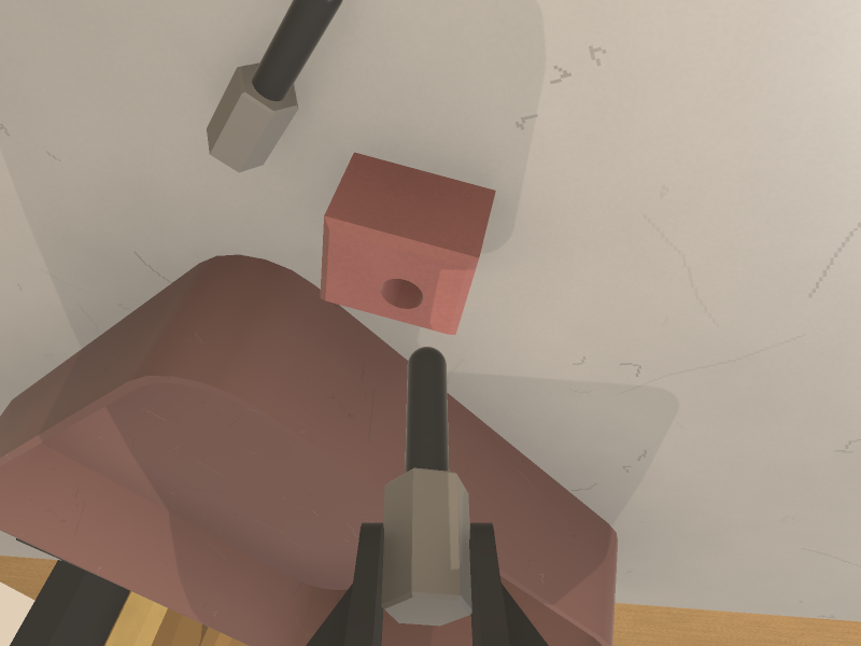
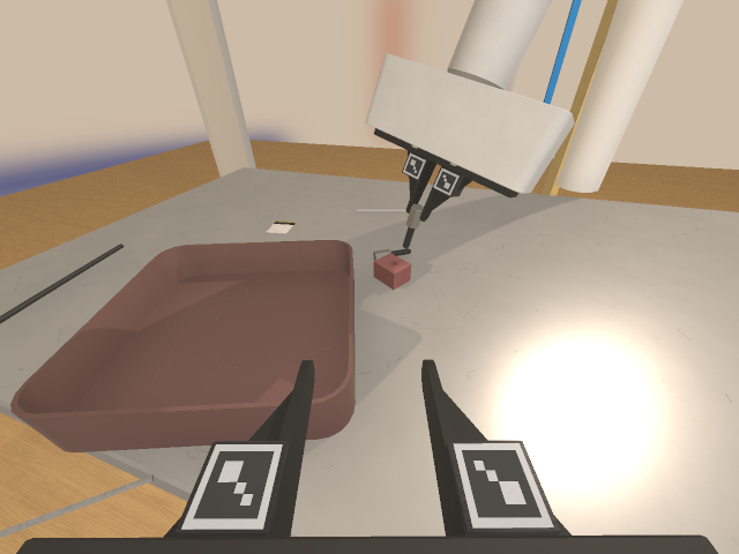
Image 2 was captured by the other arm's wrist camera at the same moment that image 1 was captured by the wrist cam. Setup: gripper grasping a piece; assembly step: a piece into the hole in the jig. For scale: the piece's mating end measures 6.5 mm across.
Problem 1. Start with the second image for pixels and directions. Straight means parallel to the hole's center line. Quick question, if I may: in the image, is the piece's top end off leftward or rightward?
It is off 11° rightward.
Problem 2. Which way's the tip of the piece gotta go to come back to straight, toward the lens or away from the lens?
Toward
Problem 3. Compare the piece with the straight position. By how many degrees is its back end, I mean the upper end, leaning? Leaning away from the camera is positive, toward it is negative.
-6°
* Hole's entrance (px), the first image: (401, 294)
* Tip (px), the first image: (427, 351)
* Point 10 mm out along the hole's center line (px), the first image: (388, 333)
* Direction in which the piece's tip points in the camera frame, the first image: [0.00, -0.75, 0.66]
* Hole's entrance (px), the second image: (392, 263)
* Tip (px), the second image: (405, 247)
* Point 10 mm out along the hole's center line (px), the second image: (393, 254)
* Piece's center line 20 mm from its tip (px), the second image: (410, 230)
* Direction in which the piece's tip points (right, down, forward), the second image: [-0.17, 0.72, 0.67]
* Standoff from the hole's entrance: 17.4 mm
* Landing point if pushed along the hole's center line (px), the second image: (404, 263)
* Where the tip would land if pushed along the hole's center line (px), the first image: (447, 277)
